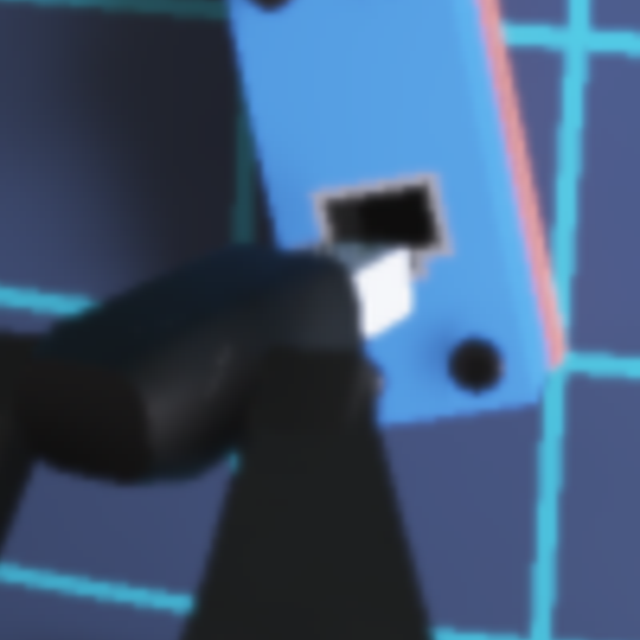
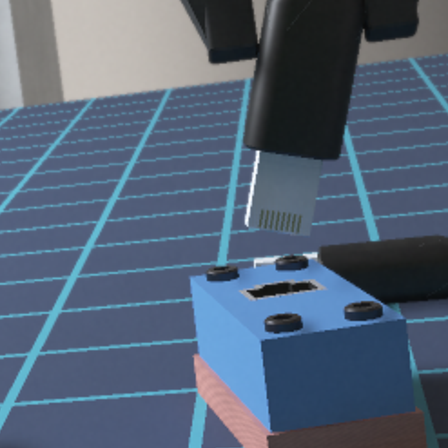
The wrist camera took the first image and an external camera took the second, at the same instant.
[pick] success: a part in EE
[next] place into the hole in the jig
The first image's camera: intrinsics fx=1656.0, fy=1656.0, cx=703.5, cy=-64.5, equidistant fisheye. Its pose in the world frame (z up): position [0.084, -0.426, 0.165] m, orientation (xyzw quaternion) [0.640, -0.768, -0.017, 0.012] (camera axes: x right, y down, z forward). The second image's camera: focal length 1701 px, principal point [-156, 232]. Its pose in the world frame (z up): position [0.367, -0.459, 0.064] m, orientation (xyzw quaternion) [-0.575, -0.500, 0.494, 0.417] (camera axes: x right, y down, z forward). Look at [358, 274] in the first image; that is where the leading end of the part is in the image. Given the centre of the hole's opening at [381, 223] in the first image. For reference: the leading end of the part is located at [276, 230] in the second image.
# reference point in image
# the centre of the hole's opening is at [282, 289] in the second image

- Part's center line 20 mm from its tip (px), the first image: [261, 327]
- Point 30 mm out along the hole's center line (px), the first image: [319, 291]
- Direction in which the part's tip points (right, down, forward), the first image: [0.27, -0.07, 0.96]
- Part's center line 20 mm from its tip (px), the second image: [294, 126]
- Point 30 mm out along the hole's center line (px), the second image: [264, 133]
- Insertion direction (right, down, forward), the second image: [0.15, 0.97, 0.16]
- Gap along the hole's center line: 11.0 mm
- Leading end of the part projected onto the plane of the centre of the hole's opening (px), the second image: [283, 286]
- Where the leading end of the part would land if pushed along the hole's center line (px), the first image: [379, 250]

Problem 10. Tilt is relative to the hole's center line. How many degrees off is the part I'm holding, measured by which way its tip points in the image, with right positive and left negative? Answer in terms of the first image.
15.7°

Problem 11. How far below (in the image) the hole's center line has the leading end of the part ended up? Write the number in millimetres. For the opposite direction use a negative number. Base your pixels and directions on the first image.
+3.1

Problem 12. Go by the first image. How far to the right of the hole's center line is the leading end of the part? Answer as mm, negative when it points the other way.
-0.4

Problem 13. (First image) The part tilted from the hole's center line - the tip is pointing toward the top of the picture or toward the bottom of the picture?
Up

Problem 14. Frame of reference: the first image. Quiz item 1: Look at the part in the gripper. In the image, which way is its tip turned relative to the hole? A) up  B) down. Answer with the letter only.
A

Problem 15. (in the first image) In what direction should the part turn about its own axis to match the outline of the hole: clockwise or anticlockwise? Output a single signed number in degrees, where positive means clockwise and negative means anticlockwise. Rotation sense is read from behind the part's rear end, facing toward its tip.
-10.5

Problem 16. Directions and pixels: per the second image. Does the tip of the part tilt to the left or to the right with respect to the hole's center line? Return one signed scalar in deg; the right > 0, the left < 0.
-15.6

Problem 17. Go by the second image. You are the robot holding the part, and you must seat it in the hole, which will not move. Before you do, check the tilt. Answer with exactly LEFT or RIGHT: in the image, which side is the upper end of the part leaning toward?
RIGHT
